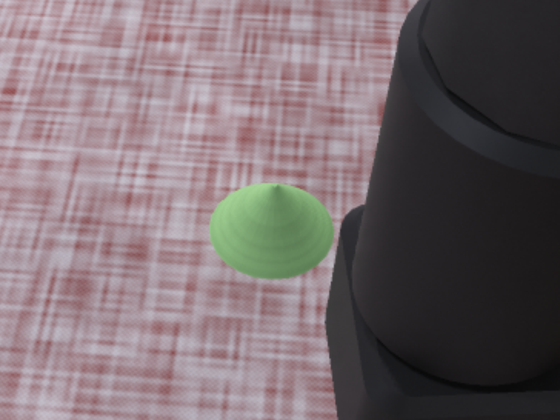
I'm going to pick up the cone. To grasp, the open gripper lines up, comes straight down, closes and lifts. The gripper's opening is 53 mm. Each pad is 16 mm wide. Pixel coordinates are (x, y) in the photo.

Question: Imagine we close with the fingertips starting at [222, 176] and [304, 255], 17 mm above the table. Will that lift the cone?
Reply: No.
